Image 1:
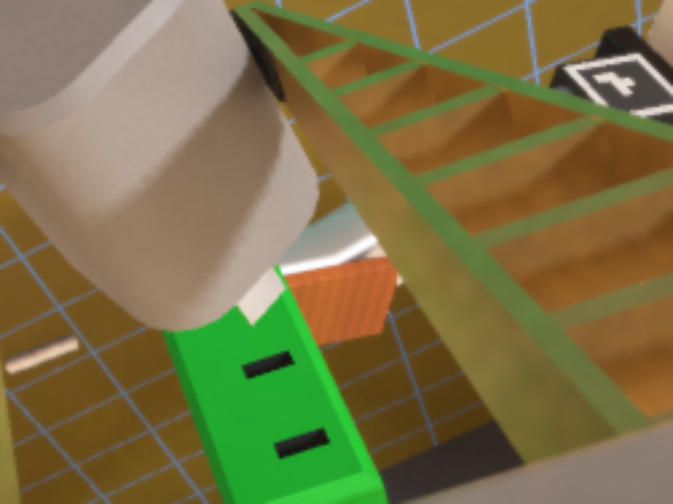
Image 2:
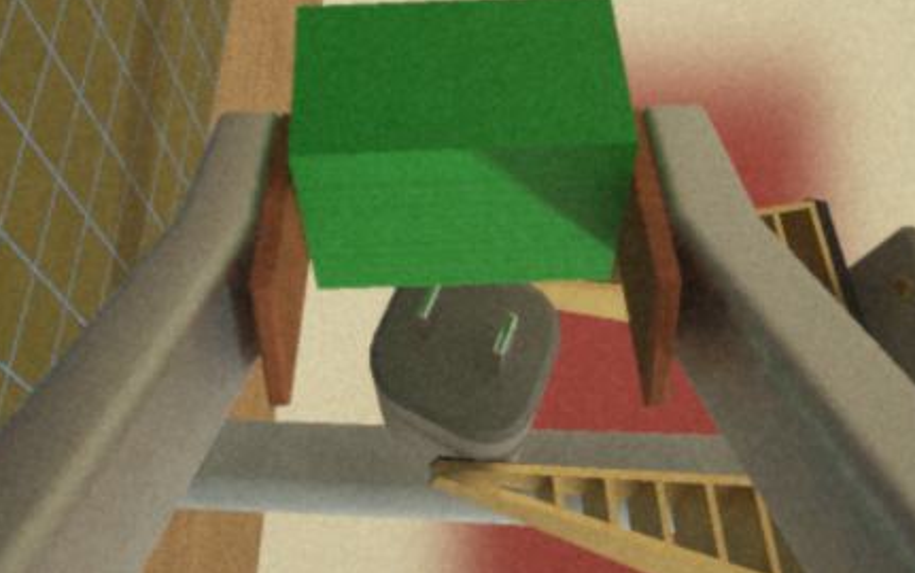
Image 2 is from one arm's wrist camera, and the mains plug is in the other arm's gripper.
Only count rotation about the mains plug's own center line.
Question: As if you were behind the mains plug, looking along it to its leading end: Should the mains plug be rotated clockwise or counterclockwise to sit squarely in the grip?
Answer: Clockwise

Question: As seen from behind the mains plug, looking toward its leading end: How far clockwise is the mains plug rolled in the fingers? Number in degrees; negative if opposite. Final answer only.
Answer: -27

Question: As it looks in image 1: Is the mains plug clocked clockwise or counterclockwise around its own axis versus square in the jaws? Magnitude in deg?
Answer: 27 deg counterclockwise

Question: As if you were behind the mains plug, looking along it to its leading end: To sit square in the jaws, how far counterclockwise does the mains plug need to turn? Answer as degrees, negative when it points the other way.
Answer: -27
